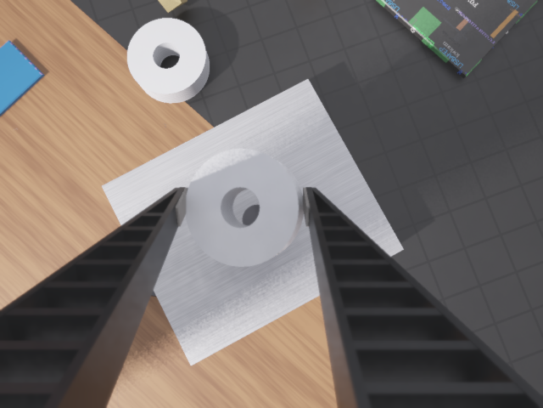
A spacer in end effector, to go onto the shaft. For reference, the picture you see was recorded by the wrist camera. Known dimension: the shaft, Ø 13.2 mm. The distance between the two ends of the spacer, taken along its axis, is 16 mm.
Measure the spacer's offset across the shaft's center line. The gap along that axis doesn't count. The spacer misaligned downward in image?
No

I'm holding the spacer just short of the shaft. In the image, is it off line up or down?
up

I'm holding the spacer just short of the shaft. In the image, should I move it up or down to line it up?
down

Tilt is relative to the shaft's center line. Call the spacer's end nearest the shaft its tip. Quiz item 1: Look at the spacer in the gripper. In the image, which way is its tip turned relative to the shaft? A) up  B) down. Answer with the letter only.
A

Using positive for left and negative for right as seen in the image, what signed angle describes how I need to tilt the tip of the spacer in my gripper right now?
12°

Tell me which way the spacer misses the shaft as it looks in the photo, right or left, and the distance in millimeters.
Left, 2.6 millimeters

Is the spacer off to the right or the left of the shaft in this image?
The left
